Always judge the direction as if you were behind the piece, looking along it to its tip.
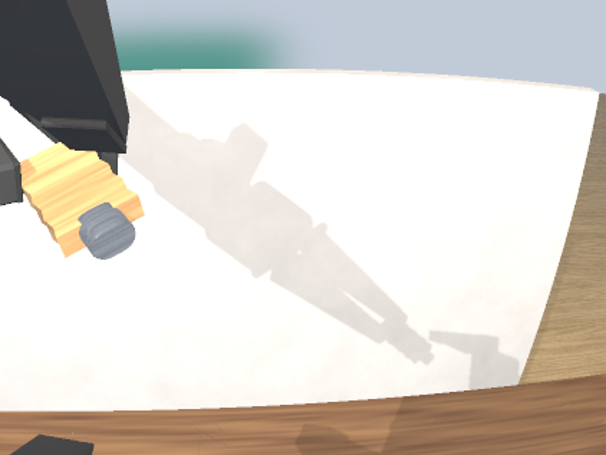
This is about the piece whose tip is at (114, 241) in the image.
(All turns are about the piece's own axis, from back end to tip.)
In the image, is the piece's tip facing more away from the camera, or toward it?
Toward

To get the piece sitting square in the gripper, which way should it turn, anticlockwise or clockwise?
Anticlockwise

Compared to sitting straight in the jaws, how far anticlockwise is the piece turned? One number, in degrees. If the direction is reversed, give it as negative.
-17
